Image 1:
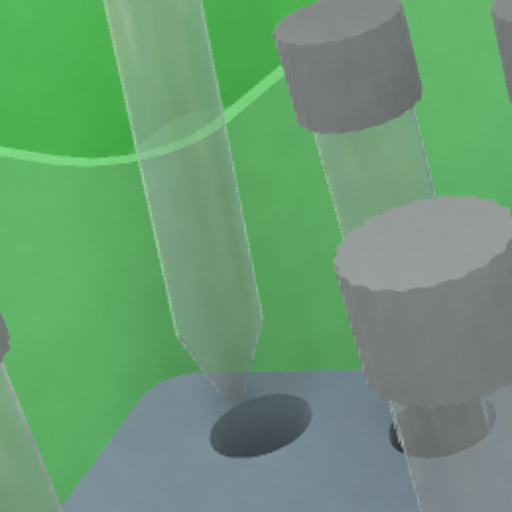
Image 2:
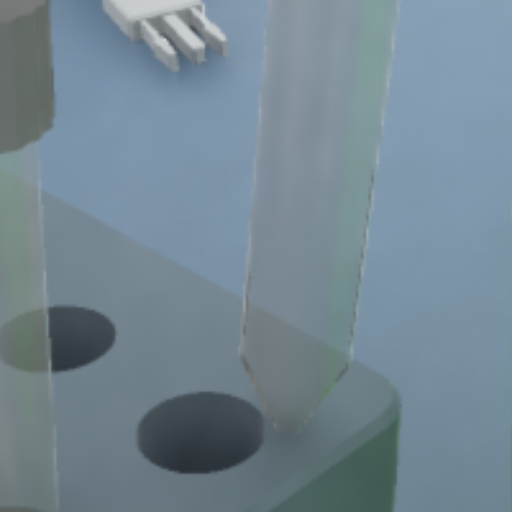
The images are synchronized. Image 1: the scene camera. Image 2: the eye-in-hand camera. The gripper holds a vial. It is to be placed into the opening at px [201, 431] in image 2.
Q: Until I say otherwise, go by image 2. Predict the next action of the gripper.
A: Tilt the vial's tail end 3° left and 7° farther from the camera, pivoting on its tip. Move the vial 0.0096 m left. Then slide it straight in.
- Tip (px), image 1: (233, 394)
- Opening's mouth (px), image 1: (260, 425)
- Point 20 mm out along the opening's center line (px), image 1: (221, 302)
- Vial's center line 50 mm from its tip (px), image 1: (164, 56)
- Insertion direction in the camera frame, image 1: [0.21, 0.87, 0.44]
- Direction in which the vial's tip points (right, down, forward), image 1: [0.13, 0.93, 0.35]
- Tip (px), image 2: (288, 426)
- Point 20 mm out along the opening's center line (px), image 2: (200, 277)
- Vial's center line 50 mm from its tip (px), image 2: (330, 38)
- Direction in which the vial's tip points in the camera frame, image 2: [-0.14, 0.87, 0.48]
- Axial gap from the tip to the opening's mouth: 0.0003 m
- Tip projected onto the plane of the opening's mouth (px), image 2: (288, 428)
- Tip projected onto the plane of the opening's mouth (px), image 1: (234, 396)
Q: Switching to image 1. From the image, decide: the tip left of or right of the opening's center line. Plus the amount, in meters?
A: Left, 0.0023 m
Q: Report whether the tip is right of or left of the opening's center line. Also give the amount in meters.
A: Left, 0.0023 m
